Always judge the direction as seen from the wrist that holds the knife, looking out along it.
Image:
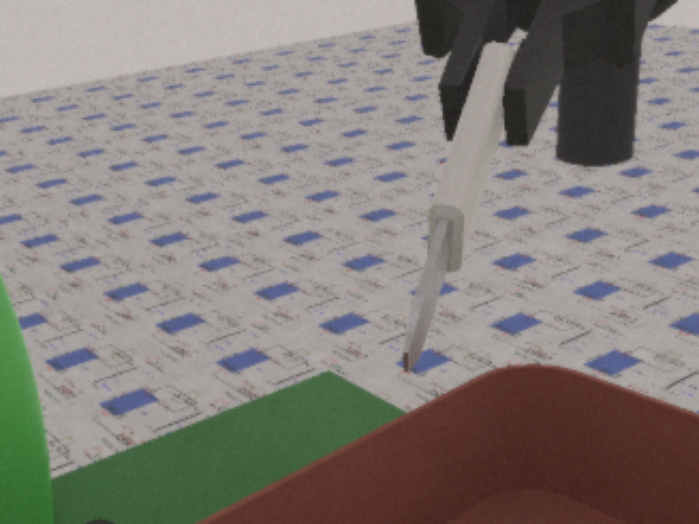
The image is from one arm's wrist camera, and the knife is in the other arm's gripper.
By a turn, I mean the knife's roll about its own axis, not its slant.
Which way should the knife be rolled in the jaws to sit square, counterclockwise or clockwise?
clockwise
